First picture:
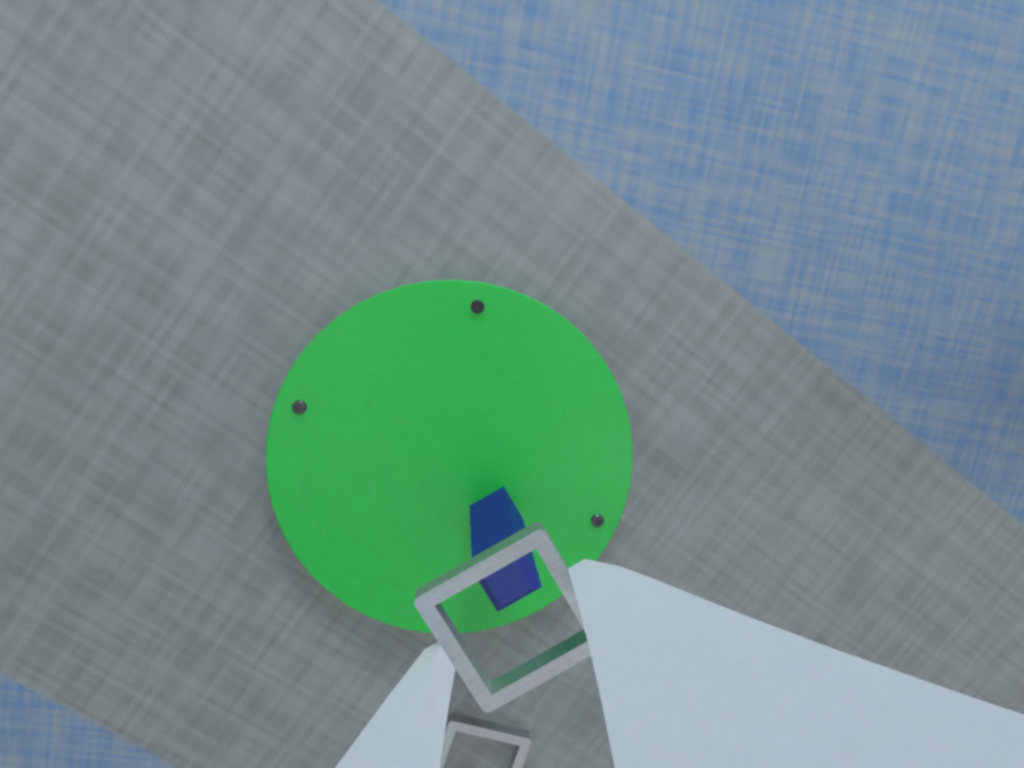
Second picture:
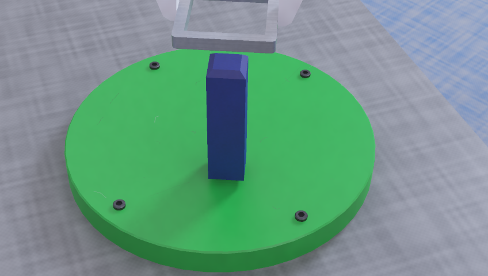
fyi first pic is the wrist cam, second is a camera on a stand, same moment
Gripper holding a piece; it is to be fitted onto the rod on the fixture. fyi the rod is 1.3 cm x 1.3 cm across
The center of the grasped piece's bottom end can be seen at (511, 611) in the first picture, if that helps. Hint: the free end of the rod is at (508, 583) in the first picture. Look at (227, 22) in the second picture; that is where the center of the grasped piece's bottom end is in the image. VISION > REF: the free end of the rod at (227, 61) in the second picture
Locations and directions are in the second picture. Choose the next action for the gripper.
It's lined up and straight, so push it straight on.
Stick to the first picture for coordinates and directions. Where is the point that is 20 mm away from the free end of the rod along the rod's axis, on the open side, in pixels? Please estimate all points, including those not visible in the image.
(515, 628)
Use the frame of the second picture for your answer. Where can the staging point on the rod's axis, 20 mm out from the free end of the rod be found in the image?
(227, 9)
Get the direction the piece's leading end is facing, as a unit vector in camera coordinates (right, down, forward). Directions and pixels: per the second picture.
[-0.01, 0.75, 0.66]
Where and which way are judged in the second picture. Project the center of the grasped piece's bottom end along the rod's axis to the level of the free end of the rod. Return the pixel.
(227, 60)
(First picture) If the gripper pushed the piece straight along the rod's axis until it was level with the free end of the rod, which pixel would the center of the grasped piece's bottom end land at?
(506, 580)
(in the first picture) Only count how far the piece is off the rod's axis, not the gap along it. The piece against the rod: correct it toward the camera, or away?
away
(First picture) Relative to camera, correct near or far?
Far
